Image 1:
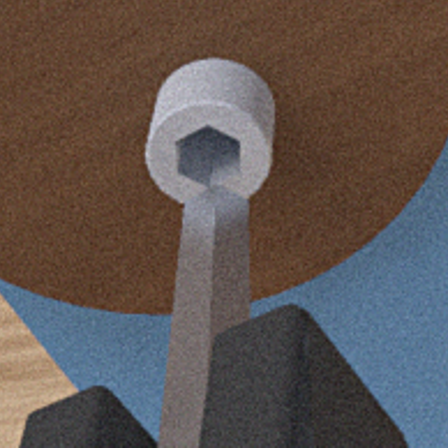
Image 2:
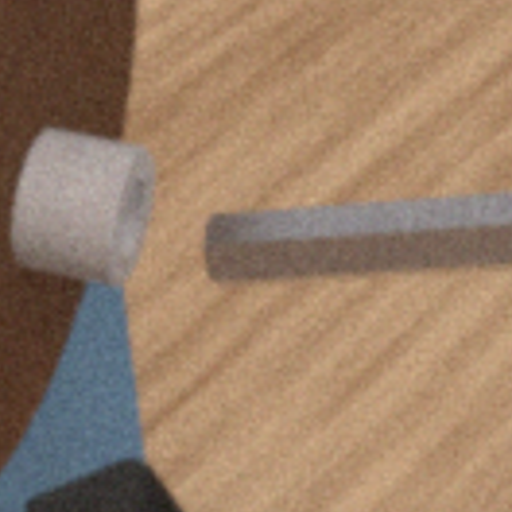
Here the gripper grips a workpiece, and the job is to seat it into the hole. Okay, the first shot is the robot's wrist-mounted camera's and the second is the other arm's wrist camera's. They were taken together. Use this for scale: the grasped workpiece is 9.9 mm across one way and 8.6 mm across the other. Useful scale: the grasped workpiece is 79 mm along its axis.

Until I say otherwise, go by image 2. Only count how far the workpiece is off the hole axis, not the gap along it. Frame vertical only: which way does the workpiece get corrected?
Toward the top
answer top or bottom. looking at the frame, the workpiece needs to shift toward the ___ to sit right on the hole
top
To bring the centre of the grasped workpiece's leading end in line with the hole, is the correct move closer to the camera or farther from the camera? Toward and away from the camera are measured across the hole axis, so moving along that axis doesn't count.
closer
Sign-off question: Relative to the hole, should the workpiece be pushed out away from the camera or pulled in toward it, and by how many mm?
In toward the camera, 3.0 mm
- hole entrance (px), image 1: [208, 157]
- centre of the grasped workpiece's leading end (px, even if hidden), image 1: [216, 216]
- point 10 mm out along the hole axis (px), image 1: [202, 195]
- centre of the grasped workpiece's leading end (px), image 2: [212, 252]
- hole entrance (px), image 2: [133, 217]
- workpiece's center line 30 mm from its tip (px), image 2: [451, 235]
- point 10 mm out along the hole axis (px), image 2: [209, 232]
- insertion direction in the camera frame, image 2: [-0.95, -0.16, 0.28]
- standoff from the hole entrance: 10.2 mm
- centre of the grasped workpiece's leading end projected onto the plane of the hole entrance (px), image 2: [135, 235]
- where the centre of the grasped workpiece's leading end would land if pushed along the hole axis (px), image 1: [222, 176]
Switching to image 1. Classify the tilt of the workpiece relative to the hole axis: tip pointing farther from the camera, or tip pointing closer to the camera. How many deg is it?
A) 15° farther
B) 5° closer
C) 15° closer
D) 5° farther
A
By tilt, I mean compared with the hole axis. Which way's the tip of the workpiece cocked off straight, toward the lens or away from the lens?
Away
